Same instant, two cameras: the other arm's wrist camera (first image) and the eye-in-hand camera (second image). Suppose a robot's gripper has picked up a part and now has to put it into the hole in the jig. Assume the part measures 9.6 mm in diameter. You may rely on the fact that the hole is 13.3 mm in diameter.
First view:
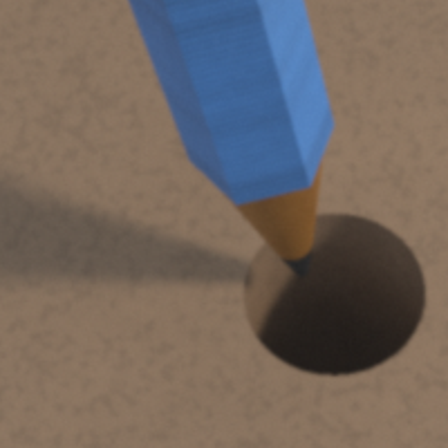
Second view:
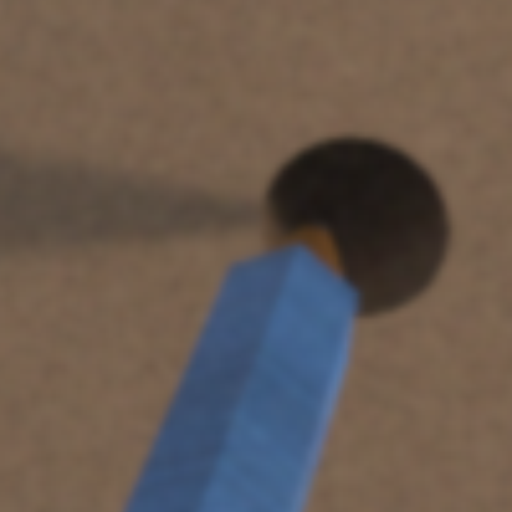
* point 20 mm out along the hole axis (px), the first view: [327, 147]
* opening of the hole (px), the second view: [354, 227]
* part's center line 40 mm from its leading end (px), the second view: [237, 454]
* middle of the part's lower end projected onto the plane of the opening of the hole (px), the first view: [302, 281]
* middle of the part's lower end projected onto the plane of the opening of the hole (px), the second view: [319, 218]
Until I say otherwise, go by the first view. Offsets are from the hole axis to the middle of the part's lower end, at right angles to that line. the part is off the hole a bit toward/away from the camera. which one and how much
away, 1.0 mm
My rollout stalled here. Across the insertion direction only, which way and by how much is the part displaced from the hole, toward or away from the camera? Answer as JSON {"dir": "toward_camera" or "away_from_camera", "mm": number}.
{"dir": "away_from_camera", "mm": 1.0}
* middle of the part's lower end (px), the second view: [319, 226]
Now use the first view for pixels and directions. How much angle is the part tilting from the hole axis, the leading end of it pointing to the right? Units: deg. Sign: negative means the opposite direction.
+7
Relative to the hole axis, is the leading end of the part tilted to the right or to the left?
right
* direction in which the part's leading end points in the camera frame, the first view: [0.18, 0.52, 0.83]
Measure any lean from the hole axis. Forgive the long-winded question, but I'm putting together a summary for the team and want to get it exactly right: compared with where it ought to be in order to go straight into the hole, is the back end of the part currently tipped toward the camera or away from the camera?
Away
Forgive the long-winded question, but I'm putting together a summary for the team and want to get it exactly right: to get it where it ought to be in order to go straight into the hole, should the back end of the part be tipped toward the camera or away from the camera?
Toward
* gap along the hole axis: 1.6 mm
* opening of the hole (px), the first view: [334, 292]
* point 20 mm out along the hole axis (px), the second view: [357, 331]
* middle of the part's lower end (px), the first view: [301, 271]
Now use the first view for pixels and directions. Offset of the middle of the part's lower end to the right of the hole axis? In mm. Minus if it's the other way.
-2.2
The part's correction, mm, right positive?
2.2 mm
